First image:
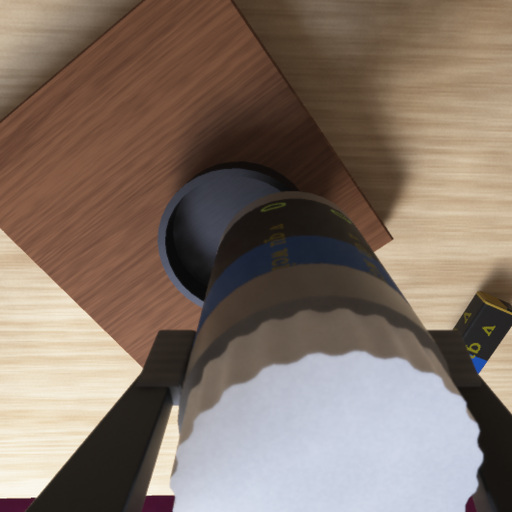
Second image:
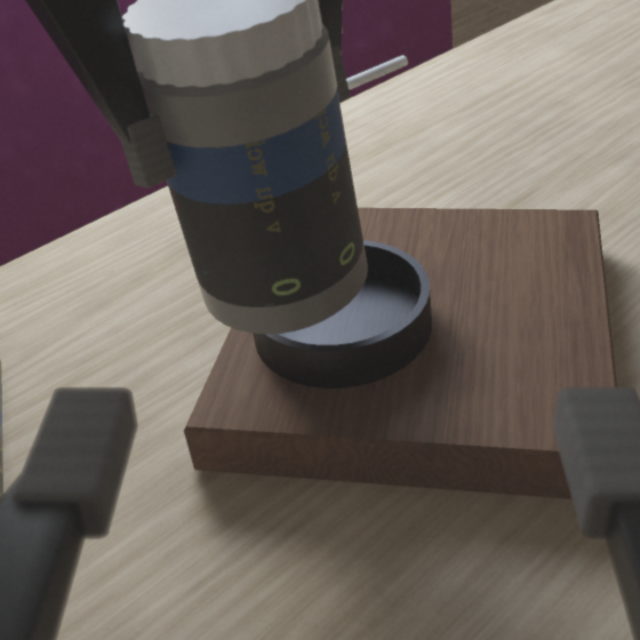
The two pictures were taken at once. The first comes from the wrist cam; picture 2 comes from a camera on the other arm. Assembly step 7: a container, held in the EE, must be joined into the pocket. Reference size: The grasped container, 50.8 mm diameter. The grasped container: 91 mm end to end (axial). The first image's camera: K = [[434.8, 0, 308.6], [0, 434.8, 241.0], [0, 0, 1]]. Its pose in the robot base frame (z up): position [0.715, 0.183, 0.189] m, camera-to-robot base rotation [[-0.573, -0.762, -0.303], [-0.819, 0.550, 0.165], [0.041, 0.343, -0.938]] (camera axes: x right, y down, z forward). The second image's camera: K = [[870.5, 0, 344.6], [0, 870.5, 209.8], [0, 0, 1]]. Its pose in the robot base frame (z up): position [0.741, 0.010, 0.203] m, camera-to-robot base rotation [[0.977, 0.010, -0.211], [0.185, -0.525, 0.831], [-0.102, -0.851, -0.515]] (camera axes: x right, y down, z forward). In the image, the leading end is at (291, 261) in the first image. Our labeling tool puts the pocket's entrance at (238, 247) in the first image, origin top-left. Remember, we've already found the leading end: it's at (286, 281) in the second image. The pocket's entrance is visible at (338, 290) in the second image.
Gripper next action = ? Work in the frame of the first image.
Tilt the container's back end 4° left, pivoting on its leading end. Move the container 19.8 mm left and 3.9 mm away from the camera. Then push it straight in.

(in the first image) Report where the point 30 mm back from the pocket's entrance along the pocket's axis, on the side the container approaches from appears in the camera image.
(227, 280)

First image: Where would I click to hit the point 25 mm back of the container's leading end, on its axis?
(296, 293)

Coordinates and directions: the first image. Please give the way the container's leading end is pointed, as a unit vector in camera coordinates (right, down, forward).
[-0.11, -0.34, 0.93]

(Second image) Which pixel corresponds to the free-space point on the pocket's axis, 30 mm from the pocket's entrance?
(327, 212)

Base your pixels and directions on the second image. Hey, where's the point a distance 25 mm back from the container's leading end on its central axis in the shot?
(270, 215)

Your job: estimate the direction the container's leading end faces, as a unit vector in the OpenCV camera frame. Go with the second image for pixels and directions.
[0.15, 0.82, 0.55]

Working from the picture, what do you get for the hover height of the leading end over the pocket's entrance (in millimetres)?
15.4

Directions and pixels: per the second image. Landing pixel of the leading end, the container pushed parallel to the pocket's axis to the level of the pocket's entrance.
(292, 321)

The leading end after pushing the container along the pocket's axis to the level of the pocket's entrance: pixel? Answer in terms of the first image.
(291, 245)

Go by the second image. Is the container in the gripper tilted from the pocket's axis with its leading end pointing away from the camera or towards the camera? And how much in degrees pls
2° away

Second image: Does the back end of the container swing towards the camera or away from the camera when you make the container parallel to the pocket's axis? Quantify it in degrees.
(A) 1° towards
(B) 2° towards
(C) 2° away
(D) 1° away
C
